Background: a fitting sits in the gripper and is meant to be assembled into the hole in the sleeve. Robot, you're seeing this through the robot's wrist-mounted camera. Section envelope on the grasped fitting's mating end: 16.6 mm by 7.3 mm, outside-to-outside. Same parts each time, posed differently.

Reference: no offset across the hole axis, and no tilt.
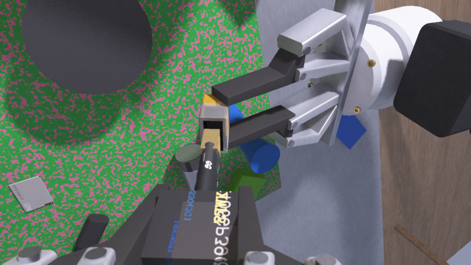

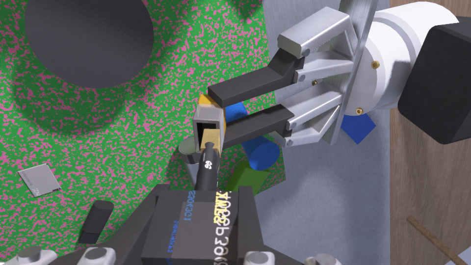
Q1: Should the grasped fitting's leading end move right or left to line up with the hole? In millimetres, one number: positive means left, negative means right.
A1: 3
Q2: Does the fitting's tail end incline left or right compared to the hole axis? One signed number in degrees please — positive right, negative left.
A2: 3
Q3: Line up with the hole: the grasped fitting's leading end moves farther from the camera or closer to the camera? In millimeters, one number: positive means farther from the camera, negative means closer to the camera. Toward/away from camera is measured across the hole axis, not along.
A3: 2
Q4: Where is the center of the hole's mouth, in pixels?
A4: [207, 137]

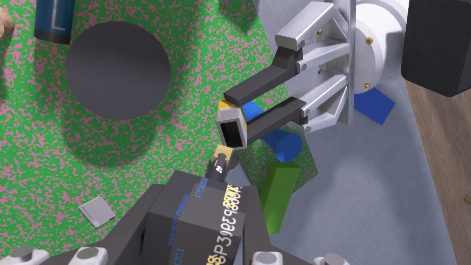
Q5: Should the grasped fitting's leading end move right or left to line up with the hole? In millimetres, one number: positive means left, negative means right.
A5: -4
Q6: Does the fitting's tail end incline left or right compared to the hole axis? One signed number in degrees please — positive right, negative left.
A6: -6
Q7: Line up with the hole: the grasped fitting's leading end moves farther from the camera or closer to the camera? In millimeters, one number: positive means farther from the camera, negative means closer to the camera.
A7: 3
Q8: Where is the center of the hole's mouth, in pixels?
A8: [231, 135]

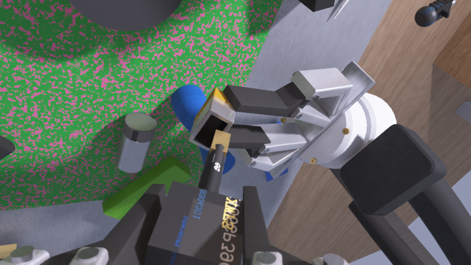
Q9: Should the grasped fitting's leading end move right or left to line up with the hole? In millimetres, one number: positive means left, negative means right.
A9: 5
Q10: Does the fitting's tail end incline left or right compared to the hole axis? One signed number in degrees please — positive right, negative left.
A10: -3
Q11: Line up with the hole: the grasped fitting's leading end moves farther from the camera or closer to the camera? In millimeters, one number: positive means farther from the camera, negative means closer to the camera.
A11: -3
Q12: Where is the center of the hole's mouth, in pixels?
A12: [210, 132]

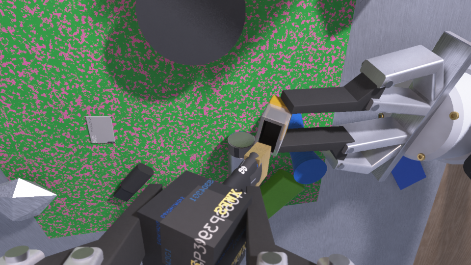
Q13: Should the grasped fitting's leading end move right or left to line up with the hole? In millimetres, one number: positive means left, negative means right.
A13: 2
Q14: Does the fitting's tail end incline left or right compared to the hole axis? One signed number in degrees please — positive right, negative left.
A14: -9
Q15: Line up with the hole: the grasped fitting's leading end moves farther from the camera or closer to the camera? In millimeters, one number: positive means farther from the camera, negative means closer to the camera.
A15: -1
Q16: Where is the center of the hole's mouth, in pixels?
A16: [268, 137]

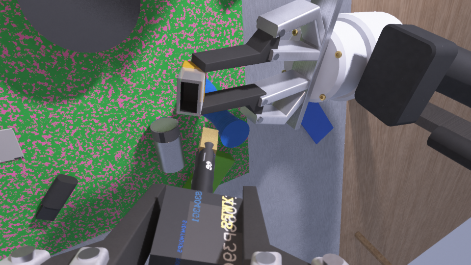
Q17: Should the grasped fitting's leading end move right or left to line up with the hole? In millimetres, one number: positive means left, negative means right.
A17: 14
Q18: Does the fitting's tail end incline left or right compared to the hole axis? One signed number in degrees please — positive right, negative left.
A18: 1
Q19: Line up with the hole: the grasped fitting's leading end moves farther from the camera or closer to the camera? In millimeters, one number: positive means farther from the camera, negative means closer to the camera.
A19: -4
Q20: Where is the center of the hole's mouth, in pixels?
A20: [188, 98]

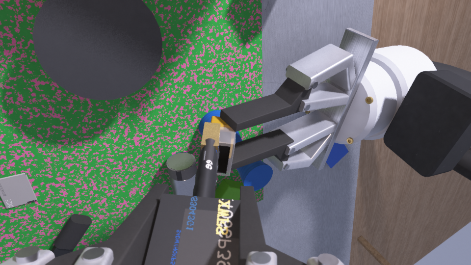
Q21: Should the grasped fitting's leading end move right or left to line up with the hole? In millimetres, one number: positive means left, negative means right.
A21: -5
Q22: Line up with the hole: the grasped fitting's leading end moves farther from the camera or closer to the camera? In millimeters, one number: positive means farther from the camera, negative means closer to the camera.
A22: 16
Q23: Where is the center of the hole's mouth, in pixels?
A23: [219, 159]

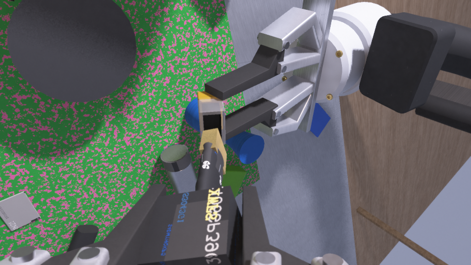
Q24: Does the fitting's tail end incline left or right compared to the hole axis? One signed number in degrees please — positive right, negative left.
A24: -9
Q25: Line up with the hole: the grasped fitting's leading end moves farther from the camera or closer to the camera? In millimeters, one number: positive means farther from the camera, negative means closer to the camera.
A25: 4
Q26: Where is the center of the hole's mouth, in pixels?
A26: [212, 129]
